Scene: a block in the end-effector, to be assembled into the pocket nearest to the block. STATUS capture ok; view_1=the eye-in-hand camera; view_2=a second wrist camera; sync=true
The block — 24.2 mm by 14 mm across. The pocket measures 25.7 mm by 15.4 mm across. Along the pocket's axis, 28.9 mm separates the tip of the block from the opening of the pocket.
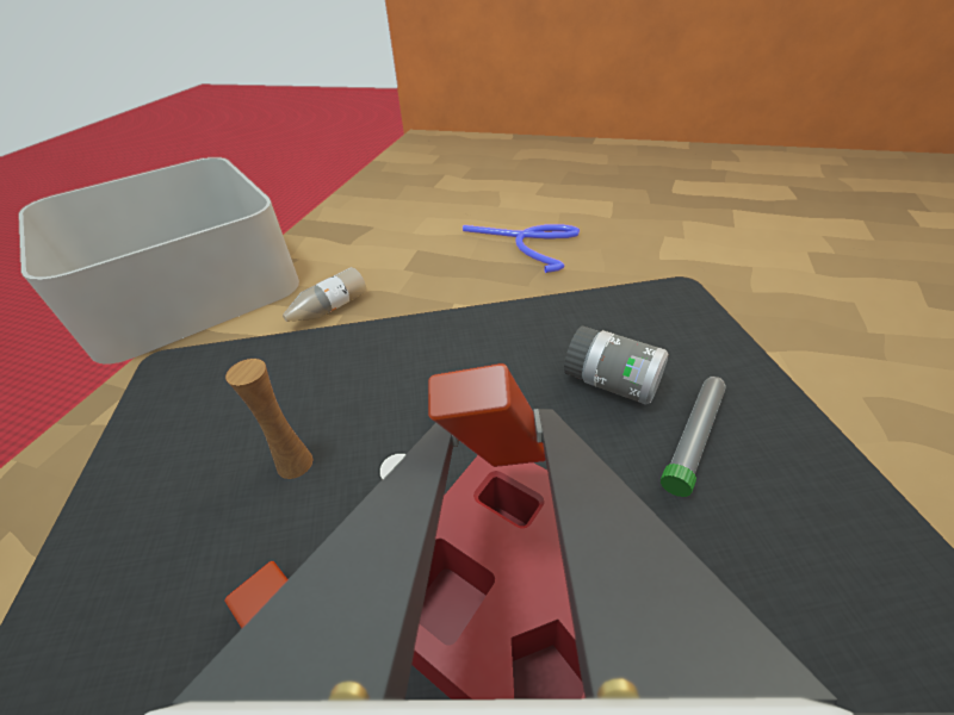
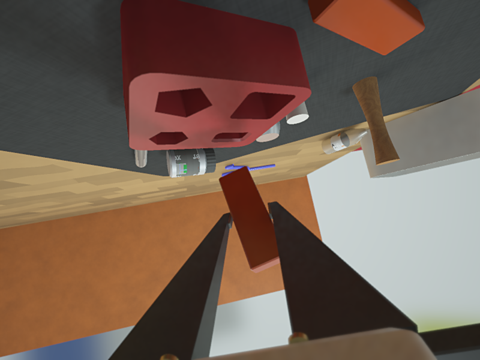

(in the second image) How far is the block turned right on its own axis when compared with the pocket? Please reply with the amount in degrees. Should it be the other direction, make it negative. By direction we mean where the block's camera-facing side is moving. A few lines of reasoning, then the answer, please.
Across its tip, its midline runs from x=221, y=181 to x=247, y=169
Matched to the pocket, that would run from x=221, y=176 to x=247, y=174
So it's rolled about 35° left
=> -35
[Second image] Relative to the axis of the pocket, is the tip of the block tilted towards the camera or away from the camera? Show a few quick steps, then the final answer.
If it were straight, the block would be seen about 80° from end-on
It's seen about 56° from end-on
Its tail end leans 80 - 56 = 24° towards the camera, so its tip points away from the camera
=> away
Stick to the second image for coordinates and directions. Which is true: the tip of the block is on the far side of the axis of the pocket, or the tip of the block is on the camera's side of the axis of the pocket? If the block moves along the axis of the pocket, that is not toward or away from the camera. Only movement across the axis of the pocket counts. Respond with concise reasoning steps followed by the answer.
The second image: tip at x=234, y=175, pocket at x=231, y=137
The first image: tip at x=517, y=448, pocket at x=508, y=498
Let g be the gap along the axis, d the offset away from the second image's camera, and s the offset to the right in the second image
s ≈ -3.3 mm
In the second image it looks 29.5 mm out along the axis: 0.94 g + 0.33 d = 29.5
In the first image it looks 20.2 mm out along the axis: 0.51 g + 0.85 d + 0.1 s = 20.2
Solving: g = 29.0 mm, d = 6.7 mm
=> far side
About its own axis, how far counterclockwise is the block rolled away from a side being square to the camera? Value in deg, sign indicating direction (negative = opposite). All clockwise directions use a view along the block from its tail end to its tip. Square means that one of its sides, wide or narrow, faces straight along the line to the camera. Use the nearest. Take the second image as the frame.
5
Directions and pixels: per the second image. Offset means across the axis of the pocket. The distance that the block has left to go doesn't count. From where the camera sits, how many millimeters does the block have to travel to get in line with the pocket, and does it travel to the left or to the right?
3.3 mm, to the right
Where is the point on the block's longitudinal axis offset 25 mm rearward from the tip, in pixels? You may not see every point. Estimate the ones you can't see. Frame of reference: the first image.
x=504, y=432
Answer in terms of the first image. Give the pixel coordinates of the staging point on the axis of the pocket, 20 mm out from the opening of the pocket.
x=508, y=472
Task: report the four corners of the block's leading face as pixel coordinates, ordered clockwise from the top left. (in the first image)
x=491, y=437, x=542, y=430, x=546, y=459, x=493, y=465
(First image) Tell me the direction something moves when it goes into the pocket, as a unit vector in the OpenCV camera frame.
[0.05, 0.74, 0.68]
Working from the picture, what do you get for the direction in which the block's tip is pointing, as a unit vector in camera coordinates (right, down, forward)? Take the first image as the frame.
[0.28, 0.40, 0.87]
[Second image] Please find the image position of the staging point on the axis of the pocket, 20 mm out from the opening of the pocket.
x=236, y=162
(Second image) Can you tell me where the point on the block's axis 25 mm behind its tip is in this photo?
x=245, y=202
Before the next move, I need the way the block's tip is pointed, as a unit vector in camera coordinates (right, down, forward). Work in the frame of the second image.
[-0.33, -0.77, 0.54]
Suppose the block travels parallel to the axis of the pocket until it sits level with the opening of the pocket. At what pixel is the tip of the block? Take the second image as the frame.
x=227, y=141
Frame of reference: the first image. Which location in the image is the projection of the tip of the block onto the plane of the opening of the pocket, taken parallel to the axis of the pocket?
x=517, y=486
